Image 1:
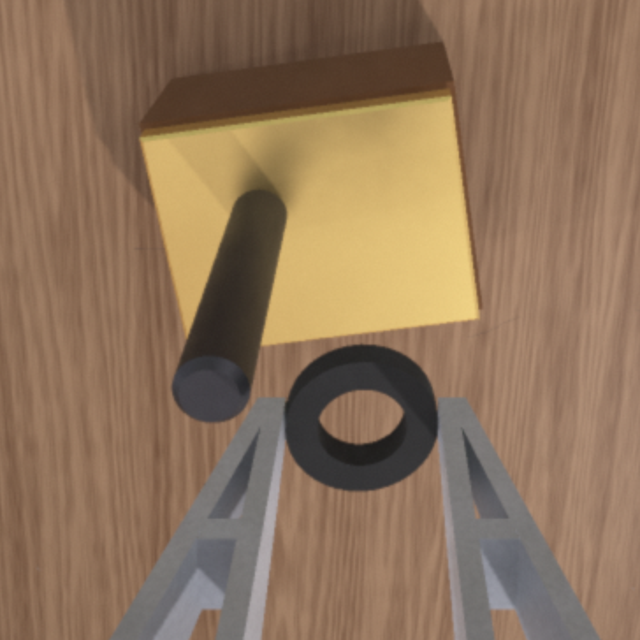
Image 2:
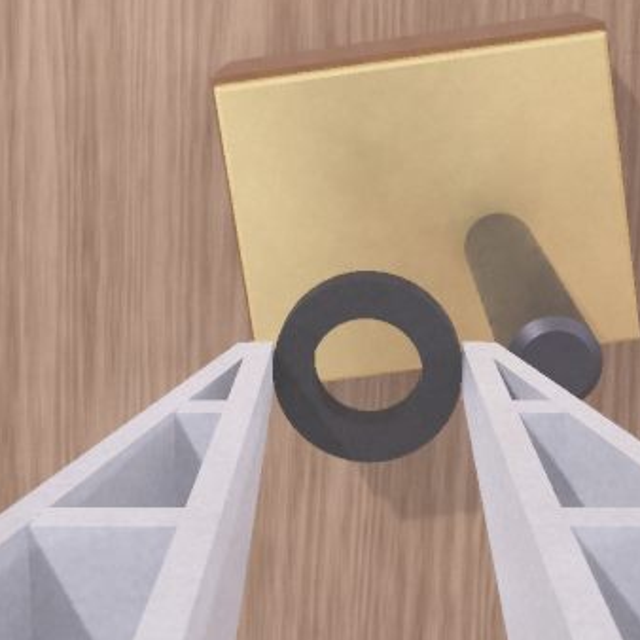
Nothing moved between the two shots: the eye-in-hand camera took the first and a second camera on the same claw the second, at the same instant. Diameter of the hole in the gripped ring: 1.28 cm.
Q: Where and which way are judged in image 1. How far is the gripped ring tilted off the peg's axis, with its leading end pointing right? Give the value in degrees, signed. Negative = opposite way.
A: -3
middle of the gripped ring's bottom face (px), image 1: (361, 407)
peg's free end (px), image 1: (209, 396)
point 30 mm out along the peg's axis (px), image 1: (158, 579)
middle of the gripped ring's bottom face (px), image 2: (368, 359)
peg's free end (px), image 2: (556, 367)
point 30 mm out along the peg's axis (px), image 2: (611, 483)
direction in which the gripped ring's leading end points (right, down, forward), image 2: [0.06, -0.14, 0.99]
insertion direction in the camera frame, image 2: [0.00, -0.14, 0.99]
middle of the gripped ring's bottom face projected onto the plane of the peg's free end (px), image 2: (368, 356)
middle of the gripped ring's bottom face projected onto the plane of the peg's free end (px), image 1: (361, 403)
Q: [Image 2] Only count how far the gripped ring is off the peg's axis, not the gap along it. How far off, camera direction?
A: 6.8 mm too close to the camera.
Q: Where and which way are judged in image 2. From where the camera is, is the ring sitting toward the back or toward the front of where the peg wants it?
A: front
